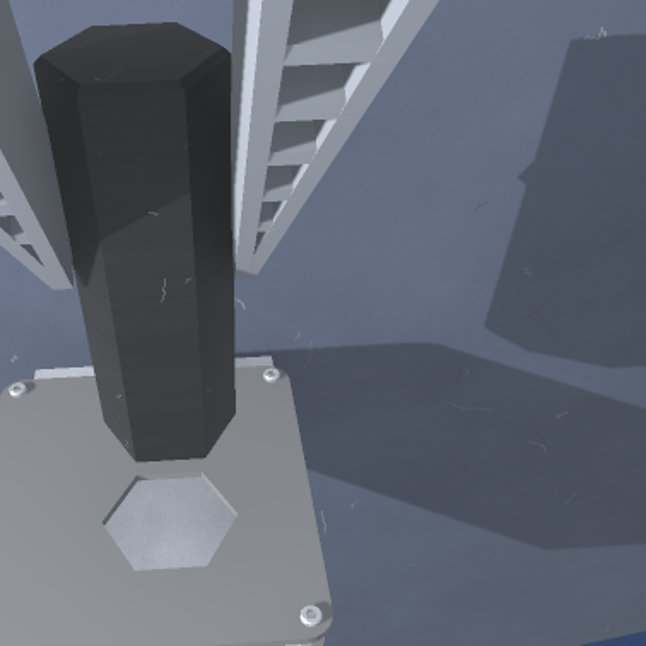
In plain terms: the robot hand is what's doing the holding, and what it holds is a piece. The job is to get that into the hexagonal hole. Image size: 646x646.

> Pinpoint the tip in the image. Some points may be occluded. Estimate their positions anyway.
(170, 421)

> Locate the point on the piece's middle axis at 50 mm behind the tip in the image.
(151, 241)

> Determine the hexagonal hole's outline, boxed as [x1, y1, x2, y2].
[105, 471, 234, 570]

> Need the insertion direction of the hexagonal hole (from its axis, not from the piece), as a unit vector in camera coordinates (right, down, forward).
[0.03, 0.68, 0.73]

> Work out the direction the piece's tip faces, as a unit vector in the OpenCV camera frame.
[0.03, 0.68, 0.73]

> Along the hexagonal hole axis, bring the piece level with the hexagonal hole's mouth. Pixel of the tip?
(178, 497)

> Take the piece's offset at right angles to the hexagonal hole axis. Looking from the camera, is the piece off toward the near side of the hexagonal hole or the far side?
Far side

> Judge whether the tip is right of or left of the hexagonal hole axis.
right
